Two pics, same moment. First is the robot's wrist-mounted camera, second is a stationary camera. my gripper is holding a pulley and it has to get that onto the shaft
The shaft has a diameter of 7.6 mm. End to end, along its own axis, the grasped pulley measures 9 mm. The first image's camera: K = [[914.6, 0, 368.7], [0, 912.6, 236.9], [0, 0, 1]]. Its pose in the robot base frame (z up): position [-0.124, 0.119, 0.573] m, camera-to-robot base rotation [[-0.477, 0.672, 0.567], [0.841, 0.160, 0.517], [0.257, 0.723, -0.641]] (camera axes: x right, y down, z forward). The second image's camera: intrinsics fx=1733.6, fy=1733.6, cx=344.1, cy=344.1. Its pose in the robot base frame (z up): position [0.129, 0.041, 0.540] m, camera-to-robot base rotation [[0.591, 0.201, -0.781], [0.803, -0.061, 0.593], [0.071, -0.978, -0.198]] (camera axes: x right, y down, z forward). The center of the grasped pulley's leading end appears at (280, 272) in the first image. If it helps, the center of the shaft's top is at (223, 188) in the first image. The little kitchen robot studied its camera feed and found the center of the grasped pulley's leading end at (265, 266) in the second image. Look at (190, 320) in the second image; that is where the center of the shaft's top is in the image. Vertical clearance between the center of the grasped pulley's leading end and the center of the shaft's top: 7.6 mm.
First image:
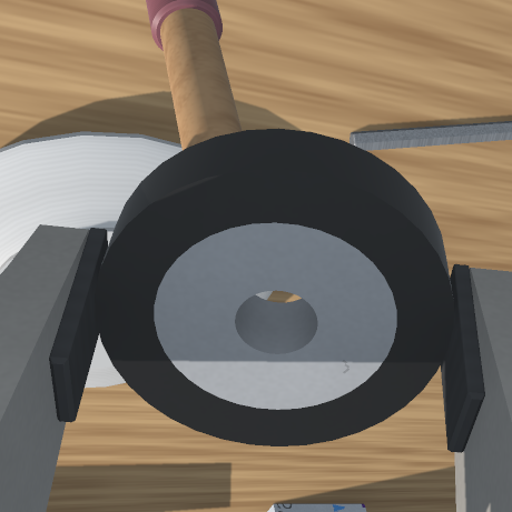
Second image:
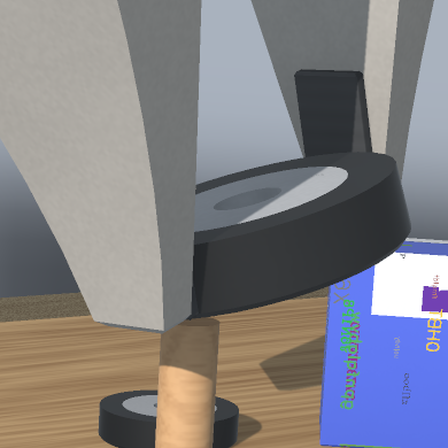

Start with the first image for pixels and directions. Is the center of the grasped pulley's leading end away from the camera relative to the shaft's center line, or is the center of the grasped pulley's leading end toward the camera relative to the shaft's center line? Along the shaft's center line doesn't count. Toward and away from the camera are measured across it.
away

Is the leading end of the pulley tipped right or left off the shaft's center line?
right

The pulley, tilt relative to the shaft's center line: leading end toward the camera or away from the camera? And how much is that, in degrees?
15 degrees away
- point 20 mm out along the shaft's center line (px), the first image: (253, 322)
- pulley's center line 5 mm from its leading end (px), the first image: (278, 298)
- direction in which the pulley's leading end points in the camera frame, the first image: [-0.03, -0.57, 0.82]
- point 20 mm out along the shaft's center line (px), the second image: (199, 167)
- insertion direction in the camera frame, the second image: [-0.07, 0.98, 0.20]
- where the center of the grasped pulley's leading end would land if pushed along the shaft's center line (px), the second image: (262, 324)
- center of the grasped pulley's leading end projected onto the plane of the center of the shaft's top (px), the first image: (268, 226)
